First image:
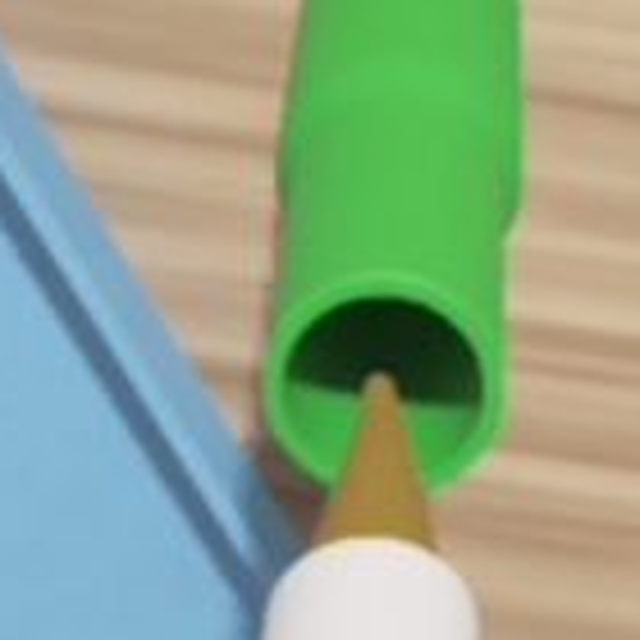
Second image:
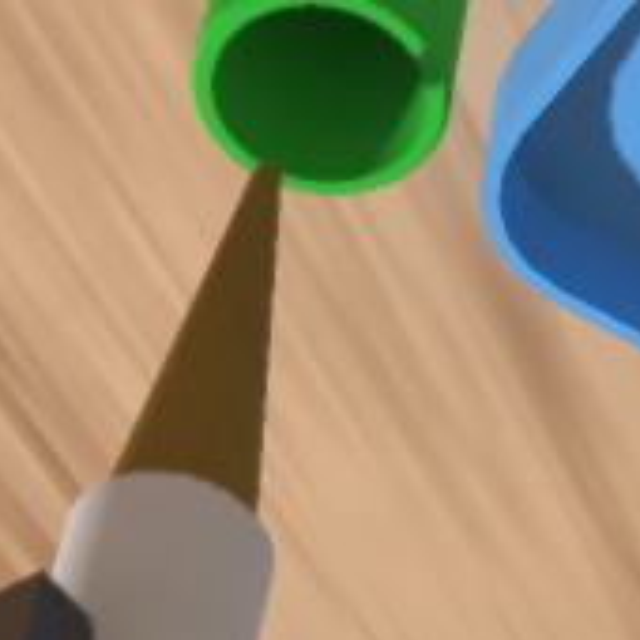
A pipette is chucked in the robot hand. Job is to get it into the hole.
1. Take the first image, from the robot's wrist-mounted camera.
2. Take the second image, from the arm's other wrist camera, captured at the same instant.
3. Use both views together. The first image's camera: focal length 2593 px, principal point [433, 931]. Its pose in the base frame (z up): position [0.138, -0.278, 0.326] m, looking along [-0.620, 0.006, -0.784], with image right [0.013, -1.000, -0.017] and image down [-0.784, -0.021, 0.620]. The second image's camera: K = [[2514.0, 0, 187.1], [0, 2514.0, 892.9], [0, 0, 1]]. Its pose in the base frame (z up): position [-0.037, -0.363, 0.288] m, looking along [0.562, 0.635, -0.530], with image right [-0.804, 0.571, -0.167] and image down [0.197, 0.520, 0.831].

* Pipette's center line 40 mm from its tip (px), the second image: [157, 600]
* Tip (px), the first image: [379, 388]
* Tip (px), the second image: [267, 175]
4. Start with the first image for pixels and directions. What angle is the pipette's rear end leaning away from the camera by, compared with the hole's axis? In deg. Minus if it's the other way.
-1
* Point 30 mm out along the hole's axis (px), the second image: [255, 398]
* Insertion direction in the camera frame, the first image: [0.02, -0.62, 0.78]
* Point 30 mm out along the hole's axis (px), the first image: [368, 590]
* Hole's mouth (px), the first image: [383, 390]
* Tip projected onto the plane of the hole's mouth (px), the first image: [382, 349]
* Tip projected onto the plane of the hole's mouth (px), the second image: [280, 115]
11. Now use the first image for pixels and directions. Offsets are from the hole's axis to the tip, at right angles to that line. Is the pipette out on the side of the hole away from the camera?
No
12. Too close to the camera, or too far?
Too close.
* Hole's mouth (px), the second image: [318, 96]
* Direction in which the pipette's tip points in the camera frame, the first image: [0.00, -0.61, 0.79]
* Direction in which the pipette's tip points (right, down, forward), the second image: [0.19, -0.82, 0.53]
